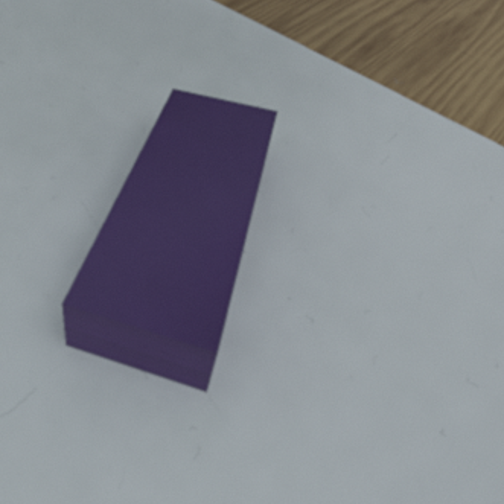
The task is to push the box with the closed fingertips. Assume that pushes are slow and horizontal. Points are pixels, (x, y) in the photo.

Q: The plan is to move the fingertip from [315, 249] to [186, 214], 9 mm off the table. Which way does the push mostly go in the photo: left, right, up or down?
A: left

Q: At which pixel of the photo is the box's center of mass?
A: [186, 211]

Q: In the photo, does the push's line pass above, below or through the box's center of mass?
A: Through it

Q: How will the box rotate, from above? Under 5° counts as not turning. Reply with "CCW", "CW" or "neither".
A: neither
